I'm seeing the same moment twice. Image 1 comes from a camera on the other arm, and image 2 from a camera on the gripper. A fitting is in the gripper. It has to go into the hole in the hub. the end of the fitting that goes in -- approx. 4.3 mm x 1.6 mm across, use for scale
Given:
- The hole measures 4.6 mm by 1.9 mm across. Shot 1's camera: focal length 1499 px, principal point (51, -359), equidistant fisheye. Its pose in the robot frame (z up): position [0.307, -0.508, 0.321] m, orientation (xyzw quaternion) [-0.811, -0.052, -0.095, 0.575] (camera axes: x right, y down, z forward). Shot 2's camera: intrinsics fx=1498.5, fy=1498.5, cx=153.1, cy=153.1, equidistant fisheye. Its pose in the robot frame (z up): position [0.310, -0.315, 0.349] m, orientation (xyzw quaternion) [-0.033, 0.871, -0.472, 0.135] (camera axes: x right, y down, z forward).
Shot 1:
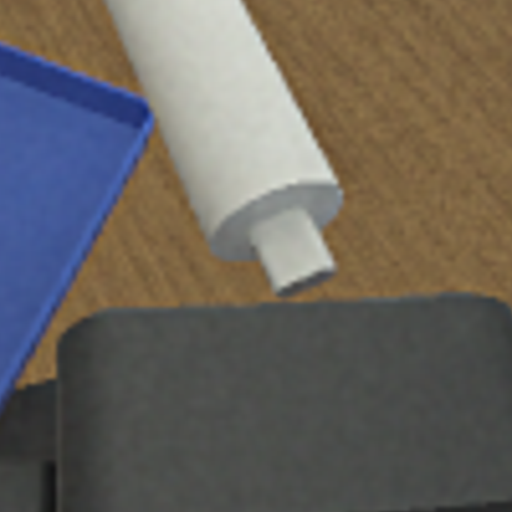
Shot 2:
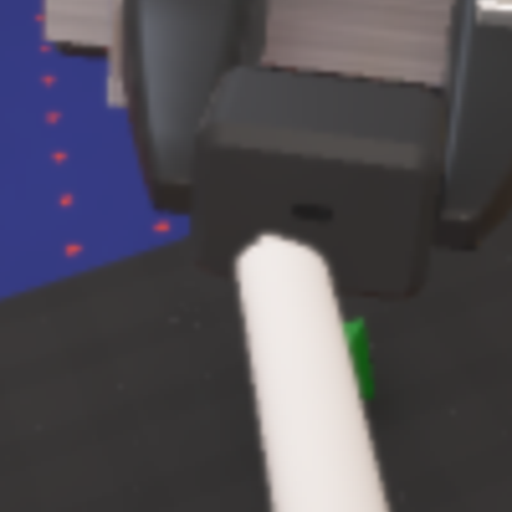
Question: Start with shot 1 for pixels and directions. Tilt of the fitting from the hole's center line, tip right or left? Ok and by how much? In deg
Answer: 13.1 degrees right
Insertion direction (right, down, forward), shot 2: [0.21, -0.46, 0.87]
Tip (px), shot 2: (277, 245)
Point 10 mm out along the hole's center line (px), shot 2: (301, 261)
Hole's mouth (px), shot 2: (312, 212)
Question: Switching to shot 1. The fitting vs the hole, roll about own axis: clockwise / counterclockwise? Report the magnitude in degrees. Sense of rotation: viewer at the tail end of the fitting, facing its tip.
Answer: Unclear from this view: probably between 37.0 degrees clockwise and 6.0 degrees clockwise. A closer look or another angle would help.
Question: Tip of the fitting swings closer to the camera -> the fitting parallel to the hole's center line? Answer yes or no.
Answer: Yes
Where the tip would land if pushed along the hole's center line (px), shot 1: (320, 370)
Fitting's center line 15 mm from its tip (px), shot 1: (231, 127)
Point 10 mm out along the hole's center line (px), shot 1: (258, 251)
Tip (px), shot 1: (306, 283)
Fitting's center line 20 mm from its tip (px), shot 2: (299, 354)
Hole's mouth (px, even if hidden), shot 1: (275, 371)
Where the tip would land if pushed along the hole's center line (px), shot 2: (286, 211)
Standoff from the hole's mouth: 7.2 mm
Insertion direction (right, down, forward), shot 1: [0.00, 0.43, -0.90]
